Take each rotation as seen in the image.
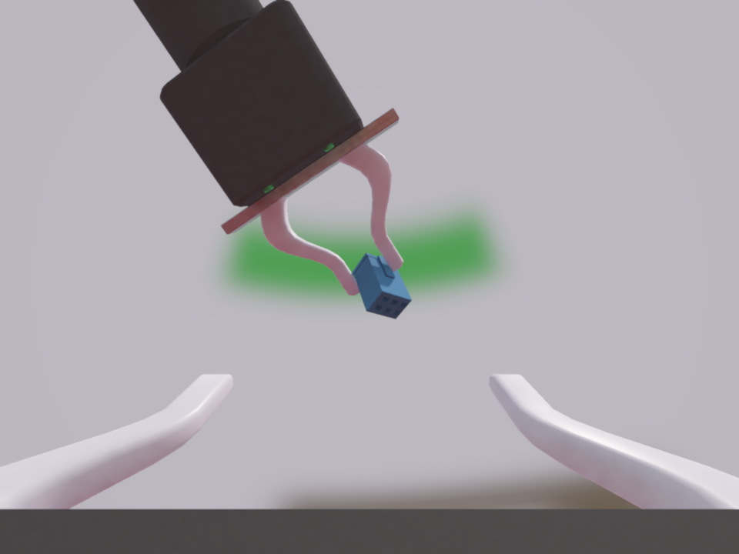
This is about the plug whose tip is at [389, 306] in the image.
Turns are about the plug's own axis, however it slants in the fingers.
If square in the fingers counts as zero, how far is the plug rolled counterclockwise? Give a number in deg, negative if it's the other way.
28
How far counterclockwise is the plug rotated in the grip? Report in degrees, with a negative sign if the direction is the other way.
28
